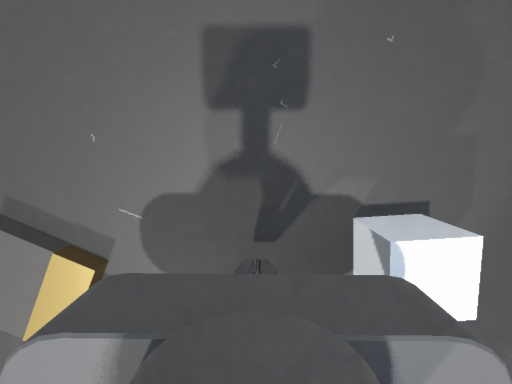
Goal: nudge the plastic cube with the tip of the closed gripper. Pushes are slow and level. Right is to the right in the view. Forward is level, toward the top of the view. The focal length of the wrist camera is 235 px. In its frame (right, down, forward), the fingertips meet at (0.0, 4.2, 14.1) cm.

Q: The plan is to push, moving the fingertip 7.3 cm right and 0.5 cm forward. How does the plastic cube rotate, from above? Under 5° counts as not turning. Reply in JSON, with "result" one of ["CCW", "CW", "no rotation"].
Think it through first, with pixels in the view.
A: The push goes from (255, 261) to (379, 254).
In the view, it goes mostly right.
The center of mass is at (406, 261). Projected to the push's height, it's at (394, 253).
The push's line passes through the center of mass.
Pushing right, through the center of mass, slides it with almost no turn.
Answer: {"result": "no rotation"}
